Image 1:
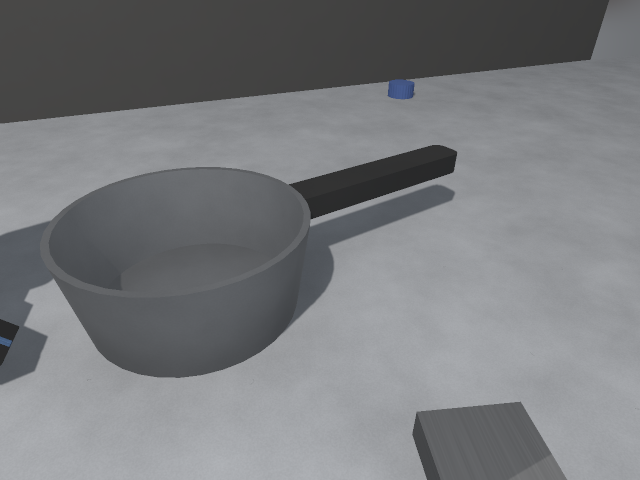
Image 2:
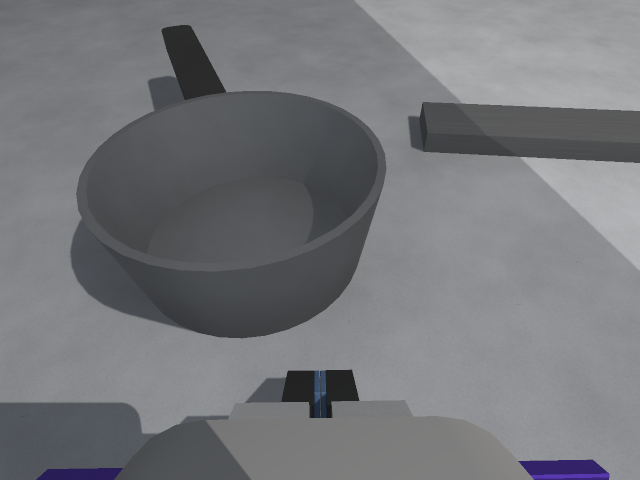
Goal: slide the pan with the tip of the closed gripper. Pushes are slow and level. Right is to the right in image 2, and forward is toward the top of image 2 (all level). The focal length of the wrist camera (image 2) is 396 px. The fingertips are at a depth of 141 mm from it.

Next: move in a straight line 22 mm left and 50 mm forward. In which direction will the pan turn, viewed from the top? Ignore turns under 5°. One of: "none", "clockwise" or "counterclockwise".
none

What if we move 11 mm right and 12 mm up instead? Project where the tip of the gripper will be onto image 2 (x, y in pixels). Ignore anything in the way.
(351, 373)
